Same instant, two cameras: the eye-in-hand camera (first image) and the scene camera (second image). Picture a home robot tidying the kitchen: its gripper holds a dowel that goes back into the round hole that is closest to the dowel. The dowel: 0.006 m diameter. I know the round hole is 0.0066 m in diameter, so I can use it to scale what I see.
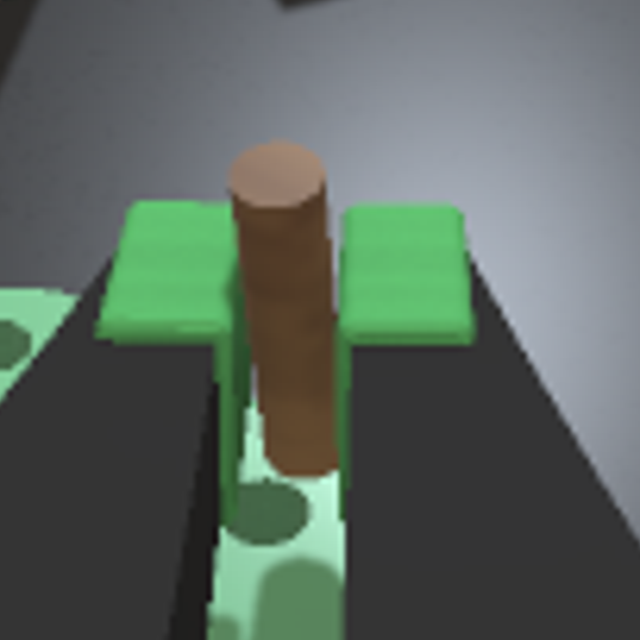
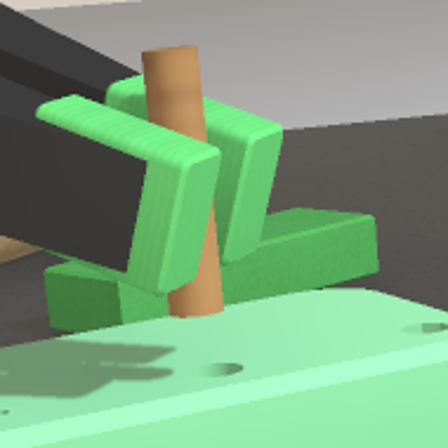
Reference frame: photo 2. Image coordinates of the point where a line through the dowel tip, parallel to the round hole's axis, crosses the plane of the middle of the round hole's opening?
[203, 377]
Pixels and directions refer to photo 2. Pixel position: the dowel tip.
[196, 312]
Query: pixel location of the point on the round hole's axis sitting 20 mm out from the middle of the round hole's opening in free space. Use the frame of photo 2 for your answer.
[197, 191]
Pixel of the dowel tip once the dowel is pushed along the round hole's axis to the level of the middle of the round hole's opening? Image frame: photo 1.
[309, 509]
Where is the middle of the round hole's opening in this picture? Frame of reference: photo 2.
[214, 370]
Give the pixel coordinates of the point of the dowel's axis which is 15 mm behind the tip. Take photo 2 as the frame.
[182, 174]
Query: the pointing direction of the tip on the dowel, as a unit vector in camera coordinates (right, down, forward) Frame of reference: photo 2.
[0.10, 0.96, 0.28]
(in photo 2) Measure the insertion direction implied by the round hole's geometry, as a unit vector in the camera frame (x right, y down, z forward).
[0.09, 0.94, 0.32]
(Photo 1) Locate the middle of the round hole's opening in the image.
[265, 512]
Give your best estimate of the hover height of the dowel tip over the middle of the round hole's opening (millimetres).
7.3 mm
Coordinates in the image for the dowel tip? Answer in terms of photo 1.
[306, 448]
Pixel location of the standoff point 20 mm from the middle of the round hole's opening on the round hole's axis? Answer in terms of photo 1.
[251, 332]
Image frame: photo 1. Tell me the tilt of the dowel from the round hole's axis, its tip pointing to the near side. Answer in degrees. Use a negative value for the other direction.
-1
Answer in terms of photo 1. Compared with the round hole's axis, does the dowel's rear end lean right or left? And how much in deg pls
Left, 2°
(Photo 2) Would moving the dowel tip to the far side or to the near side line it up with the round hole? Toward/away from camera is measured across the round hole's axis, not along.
Far side
